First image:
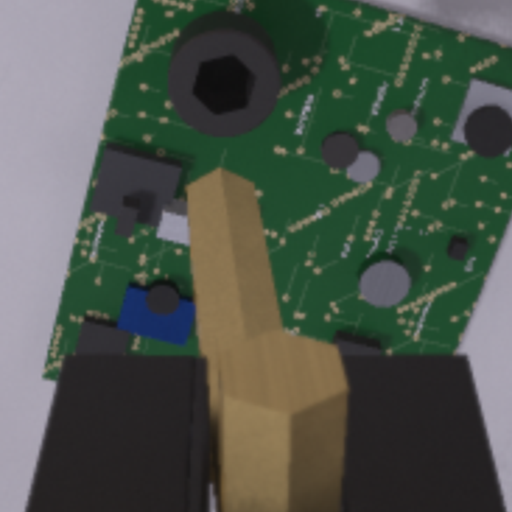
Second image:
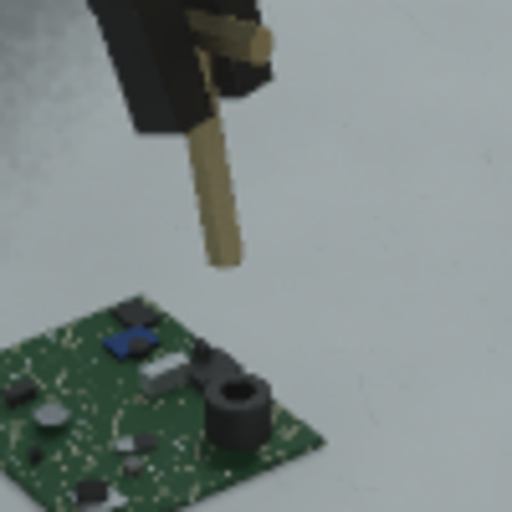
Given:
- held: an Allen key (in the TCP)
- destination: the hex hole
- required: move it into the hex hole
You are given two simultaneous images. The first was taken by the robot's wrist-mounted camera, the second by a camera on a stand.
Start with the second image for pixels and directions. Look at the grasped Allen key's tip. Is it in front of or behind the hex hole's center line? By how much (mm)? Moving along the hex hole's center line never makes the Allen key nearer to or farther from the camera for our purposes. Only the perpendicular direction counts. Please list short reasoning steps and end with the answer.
The second image: leading end at (226,261), hex hole at (238,390)
The first image: leading end at (220,199), hex hole at (224,85)
Let g be the gap along the axis, d the offset away from the second image's camera, and s the offset to the right in the second image
s ≈ -2.0 mm
In the second image it looks 26.6 mm out along the axis: 0.81 g + 0.58 d = 26.6
In the first image it looks -0.7 mm across the axis (right is positive): -0.79 d - 0.61 s = -0.7
Solving: g = 31.1 mm, d = 2.4 mm
Final answer: 2.4 mm behind

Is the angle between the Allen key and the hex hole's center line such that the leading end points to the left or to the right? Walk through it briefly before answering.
Leading end at (226,261)
30 mm back along its center line: (204,133)
If it were straight, that would be at (224,134)
The difference has a component of 19.6 px to the left
At about 5.02 px/mm, that's 19.6 / 5.02 = 3.9 mm
Its rear end leans asin(3.9 / 30) = 7° that way, so its leading end points to the right
Final answer: Right

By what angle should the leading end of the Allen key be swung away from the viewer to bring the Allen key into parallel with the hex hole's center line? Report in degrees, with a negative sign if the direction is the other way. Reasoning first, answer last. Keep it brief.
If it were straight, the Allen key would be seen about 57° from end-on
It's seen about 58° from end-on
Its rear end leans 58 - 57 = 1° away from the viewer, so its leading end points toward the viewer
Final answer: 1

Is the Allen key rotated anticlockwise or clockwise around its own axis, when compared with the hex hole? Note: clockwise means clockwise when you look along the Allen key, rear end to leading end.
Anticlockwise
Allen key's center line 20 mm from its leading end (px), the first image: (235,307)
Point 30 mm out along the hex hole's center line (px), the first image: (225,168)
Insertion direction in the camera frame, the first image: [-0.04, -0.42, 0.91]
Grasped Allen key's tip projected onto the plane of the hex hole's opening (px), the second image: (228,384)
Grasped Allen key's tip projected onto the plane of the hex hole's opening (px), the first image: (219,107)

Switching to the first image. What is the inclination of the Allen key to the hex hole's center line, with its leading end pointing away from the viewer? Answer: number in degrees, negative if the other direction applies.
-7

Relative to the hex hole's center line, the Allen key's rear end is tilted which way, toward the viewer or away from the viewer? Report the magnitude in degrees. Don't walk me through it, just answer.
7° away
